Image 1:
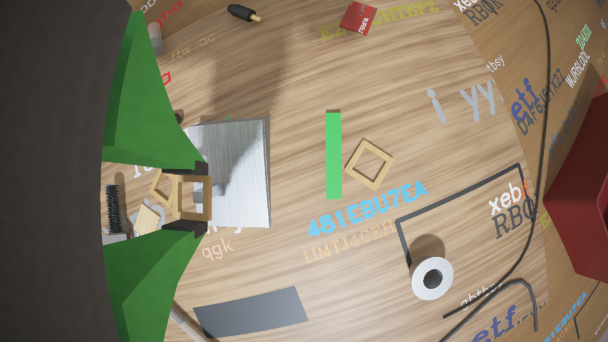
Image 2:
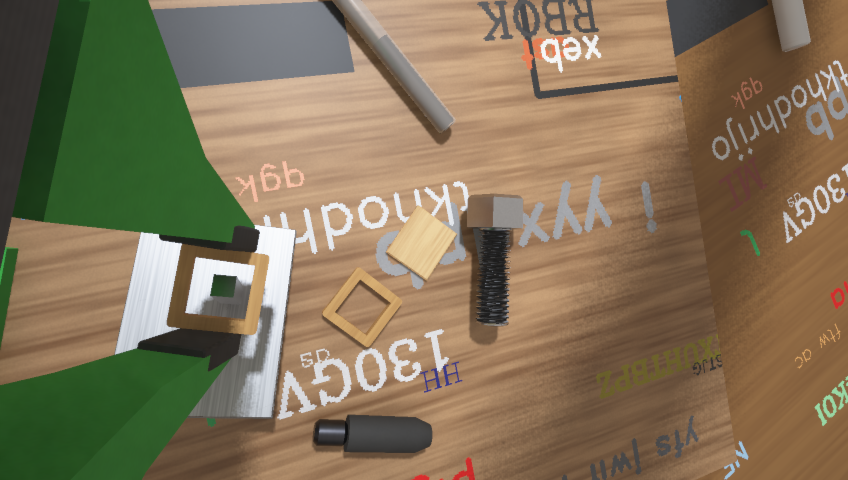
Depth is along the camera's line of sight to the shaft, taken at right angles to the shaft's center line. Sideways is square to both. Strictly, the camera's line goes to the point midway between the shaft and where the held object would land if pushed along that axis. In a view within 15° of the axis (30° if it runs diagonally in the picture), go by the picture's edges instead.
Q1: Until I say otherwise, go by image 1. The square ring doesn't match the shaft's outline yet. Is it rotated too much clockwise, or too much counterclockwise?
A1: It's rotated too much clockwise.
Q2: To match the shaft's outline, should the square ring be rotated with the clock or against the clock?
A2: against
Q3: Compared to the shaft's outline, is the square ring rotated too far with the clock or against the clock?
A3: with
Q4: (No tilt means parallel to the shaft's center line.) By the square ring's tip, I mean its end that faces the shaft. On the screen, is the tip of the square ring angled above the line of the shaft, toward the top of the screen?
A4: No
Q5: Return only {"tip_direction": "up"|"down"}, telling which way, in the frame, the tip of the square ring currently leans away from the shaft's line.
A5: {"tip_direction": "down"}
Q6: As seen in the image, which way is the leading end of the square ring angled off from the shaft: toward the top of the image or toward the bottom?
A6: bottom
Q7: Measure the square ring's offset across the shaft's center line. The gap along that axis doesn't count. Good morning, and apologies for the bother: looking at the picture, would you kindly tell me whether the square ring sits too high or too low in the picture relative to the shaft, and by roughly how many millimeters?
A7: Too high, by 1.4 mm
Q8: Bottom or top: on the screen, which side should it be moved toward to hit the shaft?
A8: bottom
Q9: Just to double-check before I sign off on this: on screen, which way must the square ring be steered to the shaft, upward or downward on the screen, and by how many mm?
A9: Downward, 1.4 mm
